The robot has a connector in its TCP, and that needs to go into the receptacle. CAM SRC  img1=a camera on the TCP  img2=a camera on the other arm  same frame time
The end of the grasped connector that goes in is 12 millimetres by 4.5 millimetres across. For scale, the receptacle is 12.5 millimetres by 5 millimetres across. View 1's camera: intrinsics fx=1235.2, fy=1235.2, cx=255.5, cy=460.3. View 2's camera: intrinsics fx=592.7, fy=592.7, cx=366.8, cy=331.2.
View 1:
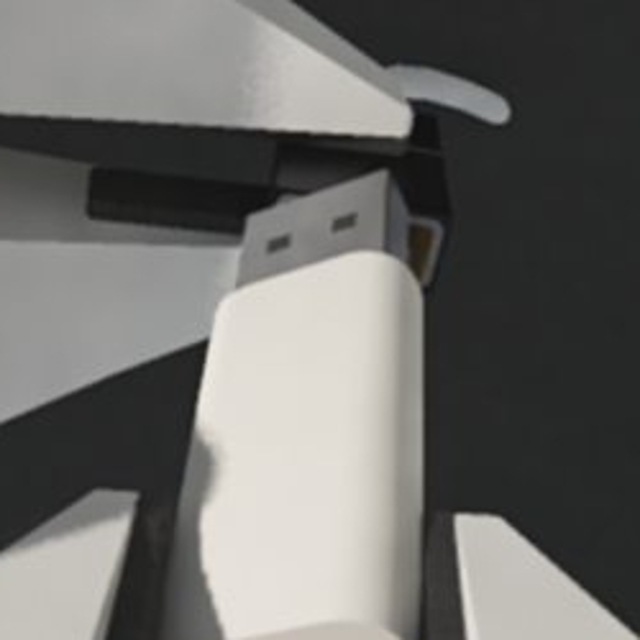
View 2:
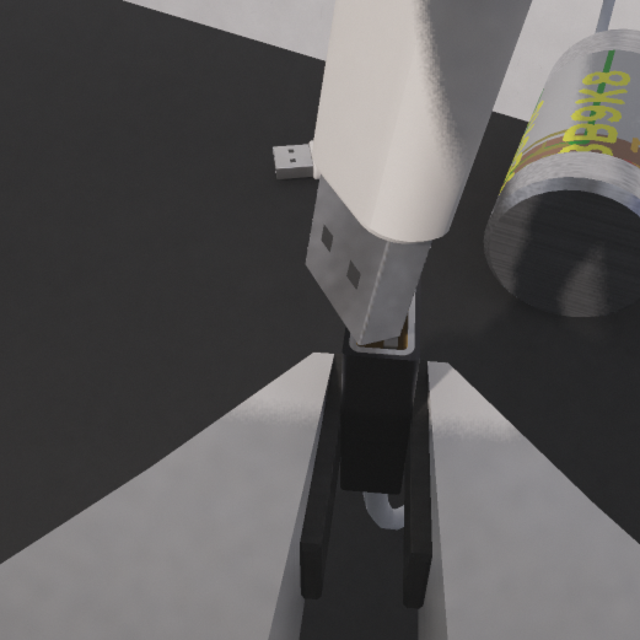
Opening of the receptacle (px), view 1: [354, 242]
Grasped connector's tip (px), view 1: [327, 214]
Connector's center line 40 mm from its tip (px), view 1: [286, 617]
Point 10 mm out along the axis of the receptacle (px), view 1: [354, 299]
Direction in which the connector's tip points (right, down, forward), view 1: [0.10, -0.70, 0.71]
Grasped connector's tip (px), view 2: [350, 299]
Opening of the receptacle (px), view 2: [384, 306]
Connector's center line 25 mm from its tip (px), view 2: [418, 26]
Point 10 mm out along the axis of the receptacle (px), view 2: [391, 224]
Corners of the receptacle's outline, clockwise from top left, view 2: [365, 268], [409, 271], [407, 351], [355, 346]
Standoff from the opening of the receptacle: 3.0 mm
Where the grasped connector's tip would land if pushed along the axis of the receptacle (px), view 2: [349, 322]
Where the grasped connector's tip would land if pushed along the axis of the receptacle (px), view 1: [327, 198]
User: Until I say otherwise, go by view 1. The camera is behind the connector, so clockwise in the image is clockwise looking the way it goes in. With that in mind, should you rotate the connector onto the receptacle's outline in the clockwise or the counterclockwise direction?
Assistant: Rotate it in the clockwise direction.
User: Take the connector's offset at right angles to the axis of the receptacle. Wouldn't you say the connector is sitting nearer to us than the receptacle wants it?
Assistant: Yes
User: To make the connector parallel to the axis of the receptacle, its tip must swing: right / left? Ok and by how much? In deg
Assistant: Left, 2°
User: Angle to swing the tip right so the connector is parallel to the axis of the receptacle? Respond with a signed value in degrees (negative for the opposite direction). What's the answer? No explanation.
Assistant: -2
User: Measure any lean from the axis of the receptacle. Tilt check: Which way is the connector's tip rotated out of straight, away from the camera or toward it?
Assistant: The tip is rotated 9° toward the camera.
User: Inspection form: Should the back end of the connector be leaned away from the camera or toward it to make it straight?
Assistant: The back end should be leaned 9° toward the camera.
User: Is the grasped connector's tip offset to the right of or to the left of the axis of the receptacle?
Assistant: Left
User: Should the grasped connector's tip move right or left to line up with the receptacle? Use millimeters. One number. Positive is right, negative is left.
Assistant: 2.2
